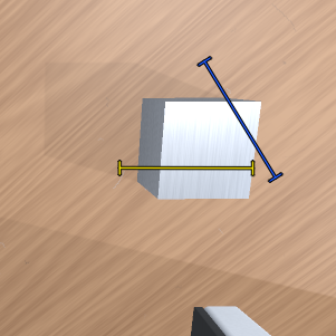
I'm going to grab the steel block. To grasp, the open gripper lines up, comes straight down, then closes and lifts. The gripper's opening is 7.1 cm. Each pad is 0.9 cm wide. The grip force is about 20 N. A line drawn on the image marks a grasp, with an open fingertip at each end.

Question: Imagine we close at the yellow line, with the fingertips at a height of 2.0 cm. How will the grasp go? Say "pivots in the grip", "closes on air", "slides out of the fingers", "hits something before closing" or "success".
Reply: success
